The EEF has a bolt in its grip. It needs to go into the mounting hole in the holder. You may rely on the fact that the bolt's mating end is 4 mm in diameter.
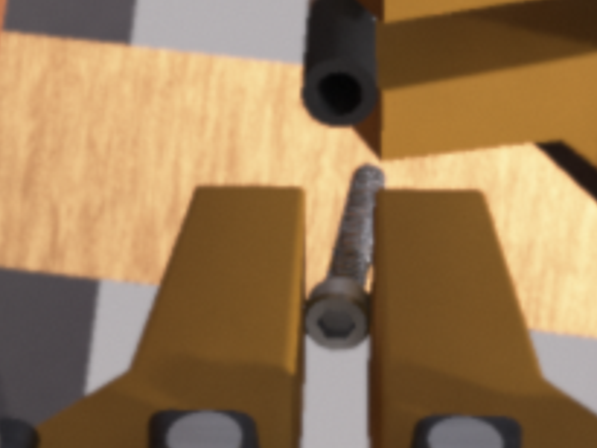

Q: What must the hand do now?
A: Tilt the bolt's rear end 6° right and 4° to the far side, pivoting on its tip. Shift the bolt 3.3 mm left and 7.3 mm to the near side. Then guide it straight in.

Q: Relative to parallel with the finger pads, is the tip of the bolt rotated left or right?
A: right
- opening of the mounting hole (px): [338, 94]
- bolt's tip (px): [369, 178]
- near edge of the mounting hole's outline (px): [338, 71]
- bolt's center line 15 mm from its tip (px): [354, 244]
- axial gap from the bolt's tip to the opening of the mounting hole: 5.8 mm
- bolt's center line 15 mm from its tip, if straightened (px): [370, 254]
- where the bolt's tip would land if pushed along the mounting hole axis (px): [368, 152]
